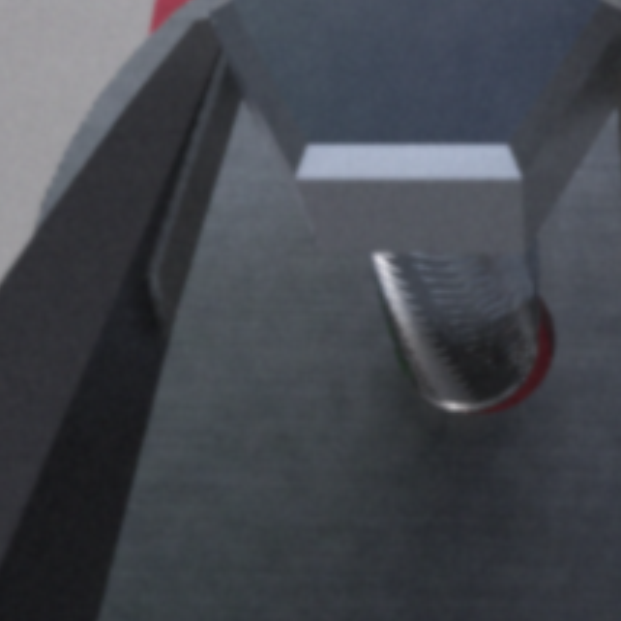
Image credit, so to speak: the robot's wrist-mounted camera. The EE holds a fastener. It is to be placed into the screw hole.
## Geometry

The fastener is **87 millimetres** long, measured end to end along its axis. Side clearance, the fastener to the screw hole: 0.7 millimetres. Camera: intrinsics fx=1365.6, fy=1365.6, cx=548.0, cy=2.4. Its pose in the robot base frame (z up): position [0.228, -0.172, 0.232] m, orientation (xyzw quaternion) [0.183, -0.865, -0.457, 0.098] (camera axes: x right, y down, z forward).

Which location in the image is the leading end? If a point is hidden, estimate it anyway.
[467, 342]
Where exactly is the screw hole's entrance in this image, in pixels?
[479, 337]
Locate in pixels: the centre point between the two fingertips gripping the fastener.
[431, 39]
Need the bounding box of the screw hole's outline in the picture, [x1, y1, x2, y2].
[402, 265, 554, 413]
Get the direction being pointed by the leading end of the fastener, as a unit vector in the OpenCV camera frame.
[0.00, 0.54, 0.84]
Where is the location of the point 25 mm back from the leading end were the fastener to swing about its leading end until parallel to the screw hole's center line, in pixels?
[477, 270]
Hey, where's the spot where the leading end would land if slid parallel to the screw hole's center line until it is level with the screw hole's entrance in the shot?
[467, 345]
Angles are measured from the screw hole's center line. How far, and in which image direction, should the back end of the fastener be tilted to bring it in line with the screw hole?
5.4° to the right
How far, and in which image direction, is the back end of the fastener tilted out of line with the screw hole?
5.4° to the left
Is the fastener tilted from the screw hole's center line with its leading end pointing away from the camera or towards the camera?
away
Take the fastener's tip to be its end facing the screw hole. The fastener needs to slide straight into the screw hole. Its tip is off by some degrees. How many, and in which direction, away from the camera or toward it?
2.1 degrees, away from the camera.
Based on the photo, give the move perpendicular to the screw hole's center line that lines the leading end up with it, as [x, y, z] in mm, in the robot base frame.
[-1.5, -0.5, -1.2]
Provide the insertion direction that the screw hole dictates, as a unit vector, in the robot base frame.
[-0.32, 0.95, 0.00]
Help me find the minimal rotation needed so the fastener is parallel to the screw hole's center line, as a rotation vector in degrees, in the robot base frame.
[1, 0, -6]
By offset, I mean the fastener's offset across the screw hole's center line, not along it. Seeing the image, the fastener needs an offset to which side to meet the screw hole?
The right
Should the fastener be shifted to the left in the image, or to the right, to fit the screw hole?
It should be shifted to the right.
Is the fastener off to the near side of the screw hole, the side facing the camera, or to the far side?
near
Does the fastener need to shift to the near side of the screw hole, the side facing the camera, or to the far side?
far
